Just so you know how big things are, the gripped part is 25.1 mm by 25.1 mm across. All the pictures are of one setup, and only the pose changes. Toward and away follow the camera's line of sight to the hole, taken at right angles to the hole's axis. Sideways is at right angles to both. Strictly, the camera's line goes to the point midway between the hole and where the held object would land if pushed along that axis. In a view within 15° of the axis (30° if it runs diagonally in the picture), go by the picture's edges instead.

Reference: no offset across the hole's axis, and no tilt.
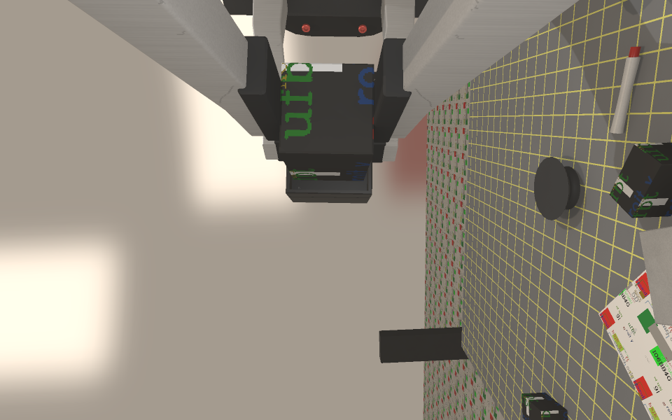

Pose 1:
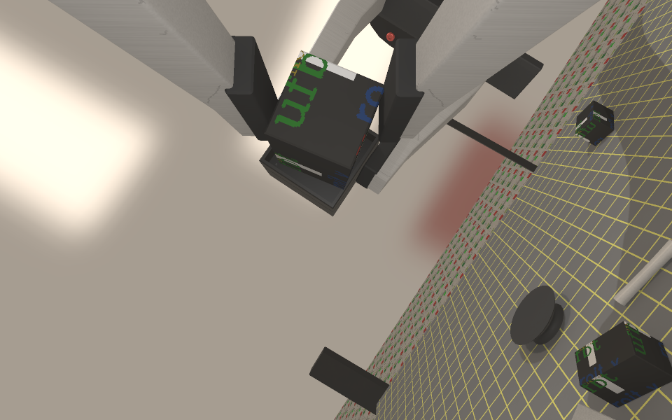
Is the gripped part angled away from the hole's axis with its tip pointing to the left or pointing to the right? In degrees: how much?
Left, 1°

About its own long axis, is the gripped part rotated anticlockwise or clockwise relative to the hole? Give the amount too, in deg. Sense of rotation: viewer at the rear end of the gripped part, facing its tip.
Anticlockwise, 11°

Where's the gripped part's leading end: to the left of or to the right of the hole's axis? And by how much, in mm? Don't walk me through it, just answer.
Right, 1.8 mm

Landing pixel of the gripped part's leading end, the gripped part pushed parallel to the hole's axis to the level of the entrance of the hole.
[325, 146]

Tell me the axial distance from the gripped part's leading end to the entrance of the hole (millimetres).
1.7 mm

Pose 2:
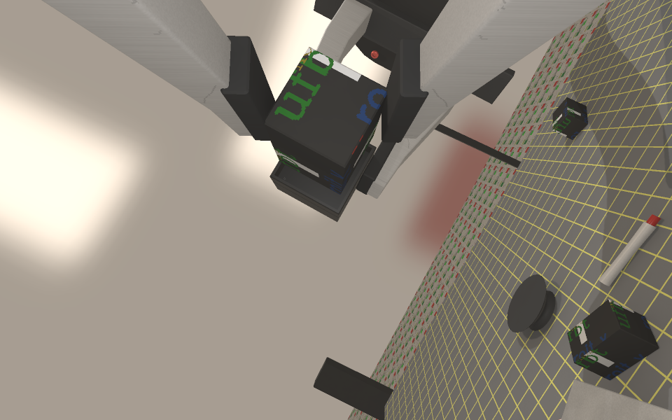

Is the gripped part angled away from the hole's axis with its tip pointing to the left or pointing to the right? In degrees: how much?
0°

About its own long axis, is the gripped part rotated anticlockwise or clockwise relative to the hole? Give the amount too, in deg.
0°

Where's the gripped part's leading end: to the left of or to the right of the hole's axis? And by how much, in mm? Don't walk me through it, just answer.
Right, 1.4 mm

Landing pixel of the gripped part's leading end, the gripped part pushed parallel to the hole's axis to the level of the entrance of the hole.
[327, 163]

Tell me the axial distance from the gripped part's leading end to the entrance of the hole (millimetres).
20.3 mm

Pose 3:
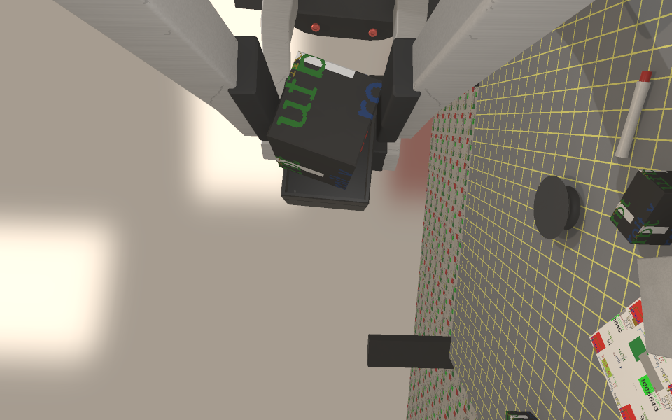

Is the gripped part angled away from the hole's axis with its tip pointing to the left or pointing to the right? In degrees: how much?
Left, 2°

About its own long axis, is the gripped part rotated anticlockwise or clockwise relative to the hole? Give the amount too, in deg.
Clockwise, 14°

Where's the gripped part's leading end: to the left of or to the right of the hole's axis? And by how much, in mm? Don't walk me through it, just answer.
Left, 1.8 mm

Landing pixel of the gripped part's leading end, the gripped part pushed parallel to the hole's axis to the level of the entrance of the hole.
[324, 148]

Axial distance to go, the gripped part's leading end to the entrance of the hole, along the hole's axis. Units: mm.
Unclear when looking along the axis: roughly 0 to 11 mm. A look from the side would help.

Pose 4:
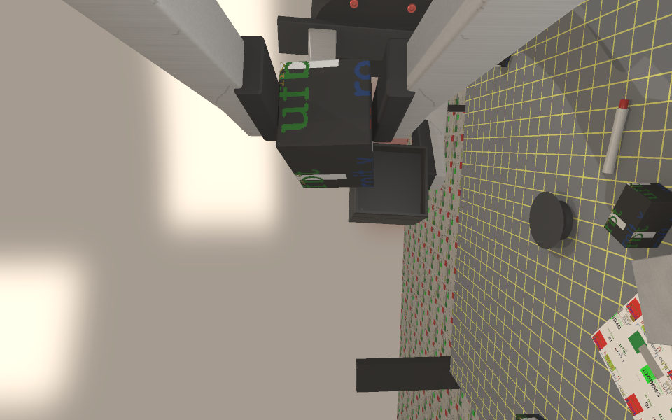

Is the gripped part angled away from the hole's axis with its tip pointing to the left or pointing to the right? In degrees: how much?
Right, 10°

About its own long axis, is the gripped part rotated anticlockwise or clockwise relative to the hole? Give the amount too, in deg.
Anticlockwise, 2°

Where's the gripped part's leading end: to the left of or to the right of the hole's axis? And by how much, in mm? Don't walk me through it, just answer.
Left, 23.4 mm

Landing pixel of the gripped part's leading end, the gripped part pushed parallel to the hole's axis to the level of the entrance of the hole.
[333, 176]

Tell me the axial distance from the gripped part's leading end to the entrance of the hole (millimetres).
31.2 mm

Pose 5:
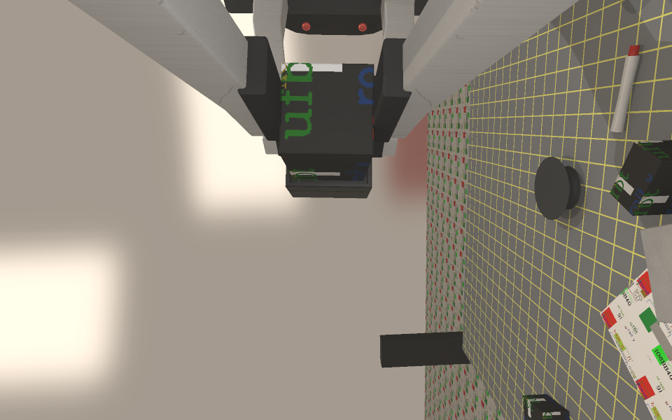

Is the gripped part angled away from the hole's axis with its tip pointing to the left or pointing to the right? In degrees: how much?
0°

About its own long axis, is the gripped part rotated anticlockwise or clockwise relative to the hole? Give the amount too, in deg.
0°

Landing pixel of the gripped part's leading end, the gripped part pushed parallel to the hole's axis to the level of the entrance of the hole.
[329, 151]

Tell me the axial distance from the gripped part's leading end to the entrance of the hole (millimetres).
6.3 mm

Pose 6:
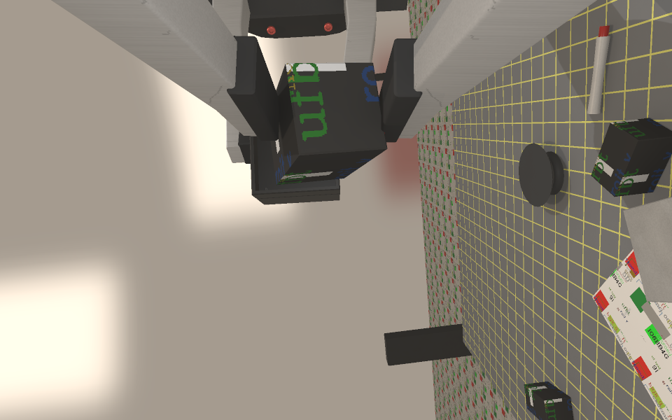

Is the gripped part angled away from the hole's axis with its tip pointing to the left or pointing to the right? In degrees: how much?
Left, 16°

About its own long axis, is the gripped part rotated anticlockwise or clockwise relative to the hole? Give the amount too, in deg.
Anticlockwise, 5°

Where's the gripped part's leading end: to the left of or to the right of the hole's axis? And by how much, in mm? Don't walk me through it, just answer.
Right, 4.4 mm

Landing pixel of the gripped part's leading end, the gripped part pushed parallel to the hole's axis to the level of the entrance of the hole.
[306, 151]

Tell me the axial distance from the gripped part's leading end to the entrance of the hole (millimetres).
4.1 mm

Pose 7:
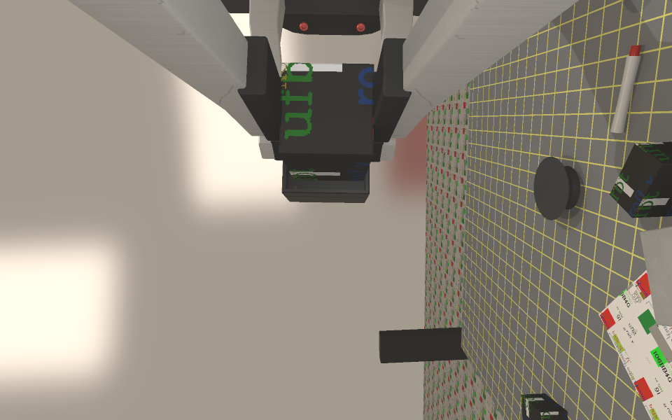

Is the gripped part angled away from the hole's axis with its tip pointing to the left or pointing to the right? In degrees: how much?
0°

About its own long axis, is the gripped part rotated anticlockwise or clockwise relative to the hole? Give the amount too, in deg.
0°

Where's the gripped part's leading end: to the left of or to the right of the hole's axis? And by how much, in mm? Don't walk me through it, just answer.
Right, 1.2 mm

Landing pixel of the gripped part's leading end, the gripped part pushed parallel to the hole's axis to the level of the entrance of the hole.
[329, 150]

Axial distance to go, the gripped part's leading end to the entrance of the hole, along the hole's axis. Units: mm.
Unclear when looking along the axis: roughly 0 to 13 mm. A look from the side would help.
